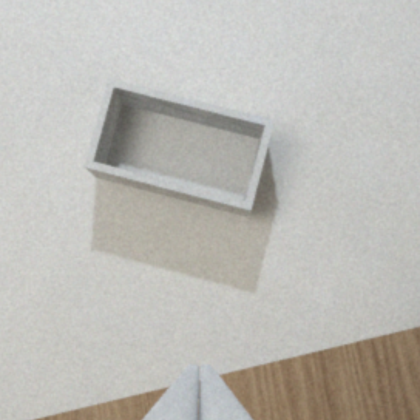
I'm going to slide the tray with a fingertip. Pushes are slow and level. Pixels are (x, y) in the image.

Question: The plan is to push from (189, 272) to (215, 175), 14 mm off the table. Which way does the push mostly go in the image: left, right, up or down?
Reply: up

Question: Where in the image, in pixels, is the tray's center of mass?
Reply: (180, 151)

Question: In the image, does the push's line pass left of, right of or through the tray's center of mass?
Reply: Right of it

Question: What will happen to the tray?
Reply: It slides, and turns counterclockwise by about 20° (seen from above).
